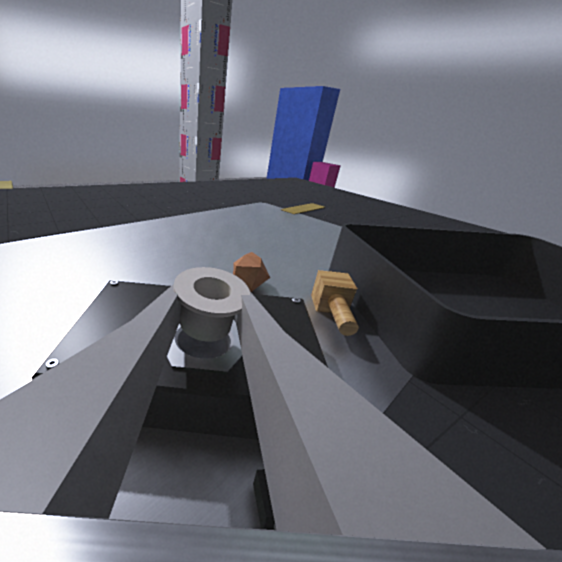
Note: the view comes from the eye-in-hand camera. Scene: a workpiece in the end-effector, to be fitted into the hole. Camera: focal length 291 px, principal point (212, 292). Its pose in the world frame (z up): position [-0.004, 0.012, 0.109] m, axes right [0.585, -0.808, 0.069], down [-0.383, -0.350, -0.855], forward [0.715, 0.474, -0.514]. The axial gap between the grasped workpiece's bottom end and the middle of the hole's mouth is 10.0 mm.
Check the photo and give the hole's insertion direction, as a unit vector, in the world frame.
[0.00, 0.00, -1.00]
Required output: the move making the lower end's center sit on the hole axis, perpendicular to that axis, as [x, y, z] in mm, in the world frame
[1.7, 1.2, 0.0]
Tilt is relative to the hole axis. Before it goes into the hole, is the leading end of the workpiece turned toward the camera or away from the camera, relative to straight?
away
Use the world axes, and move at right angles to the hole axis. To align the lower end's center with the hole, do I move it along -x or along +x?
+x
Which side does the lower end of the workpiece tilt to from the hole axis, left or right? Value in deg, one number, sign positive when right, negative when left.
-6
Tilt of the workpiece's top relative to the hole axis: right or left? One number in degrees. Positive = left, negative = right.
-6
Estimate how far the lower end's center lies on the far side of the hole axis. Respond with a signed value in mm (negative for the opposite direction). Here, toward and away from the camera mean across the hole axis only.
-2.1
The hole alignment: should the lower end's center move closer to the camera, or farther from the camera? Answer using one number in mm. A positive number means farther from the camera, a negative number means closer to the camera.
+2.1
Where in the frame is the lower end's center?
(205, 322)
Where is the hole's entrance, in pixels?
(204, 337)
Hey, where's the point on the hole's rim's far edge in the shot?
(205, 321)
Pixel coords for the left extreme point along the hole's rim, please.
(177, 335)
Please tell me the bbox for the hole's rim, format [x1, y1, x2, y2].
[177, 321, 231, 356]
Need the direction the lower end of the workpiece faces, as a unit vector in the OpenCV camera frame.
[-0.17, 0.80, 0.58]
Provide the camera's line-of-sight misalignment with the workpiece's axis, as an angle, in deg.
49 degrees
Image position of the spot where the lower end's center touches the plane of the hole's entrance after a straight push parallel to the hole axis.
(204, 340)
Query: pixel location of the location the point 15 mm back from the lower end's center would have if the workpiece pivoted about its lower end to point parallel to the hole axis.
(207, 291)
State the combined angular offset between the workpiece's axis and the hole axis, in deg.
7 degrees
